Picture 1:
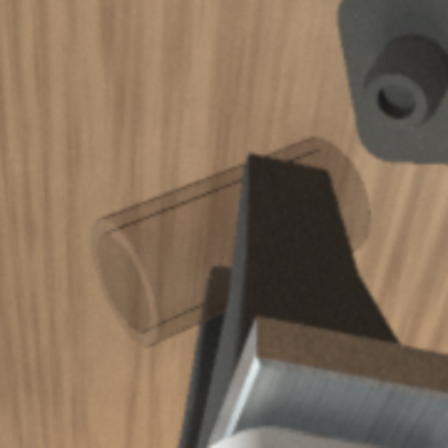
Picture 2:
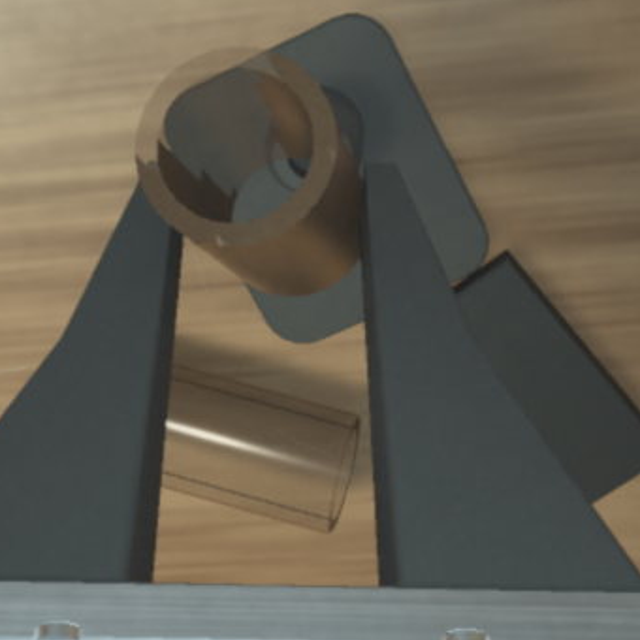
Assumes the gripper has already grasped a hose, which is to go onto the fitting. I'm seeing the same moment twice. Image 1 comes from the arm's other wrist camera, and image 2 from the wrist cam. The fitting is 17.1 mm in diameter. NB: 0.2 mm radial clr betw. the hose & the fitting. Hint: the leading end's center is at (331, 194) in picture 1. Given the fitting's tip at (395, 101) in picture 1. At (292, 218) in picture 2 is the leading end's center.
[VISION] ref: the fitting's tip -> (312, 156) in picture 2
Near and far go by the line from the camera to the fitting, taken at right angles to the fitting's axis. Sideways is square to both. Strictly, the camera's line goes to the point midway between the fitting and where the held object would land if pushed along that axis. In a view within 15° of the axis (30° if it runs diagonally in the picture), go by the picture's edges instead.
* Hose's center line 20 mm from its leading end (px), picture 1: (243, 231)
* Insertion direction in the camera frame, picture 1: [0.41, -0.55, 0.73]
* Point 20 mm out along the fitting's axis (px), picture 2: (305, 194)
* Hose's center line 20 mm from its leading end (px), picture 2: (270, 189)
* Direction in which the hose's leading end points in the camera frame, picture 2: [0.18, 0.25, 0.95]
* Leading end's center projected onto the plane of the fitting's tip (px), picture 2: (307, 146)
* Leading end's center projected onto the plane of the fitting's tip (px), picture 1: (387, 101)
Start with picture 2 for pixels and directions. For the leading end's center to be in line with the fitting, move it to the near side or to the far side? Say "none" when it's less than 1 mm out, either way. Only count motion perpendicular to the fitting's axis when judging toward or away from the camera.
Far side
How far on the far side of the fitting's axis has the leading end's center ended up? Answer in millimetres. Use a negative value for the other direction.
-1.5
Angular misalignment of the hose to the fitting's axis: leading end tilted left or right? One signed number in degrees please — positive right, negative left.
10
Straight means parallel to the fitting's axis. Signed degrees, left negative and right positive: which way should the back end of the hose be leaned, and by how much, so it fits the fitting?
+10°
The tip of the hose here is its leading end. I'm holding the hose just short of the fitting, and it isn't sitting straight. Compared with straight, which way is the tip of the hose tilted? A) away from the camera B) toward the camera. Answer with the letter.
A
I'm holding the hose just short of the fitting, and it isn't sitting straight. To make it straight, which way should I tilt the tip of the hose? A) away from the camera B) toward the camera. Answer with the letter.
B
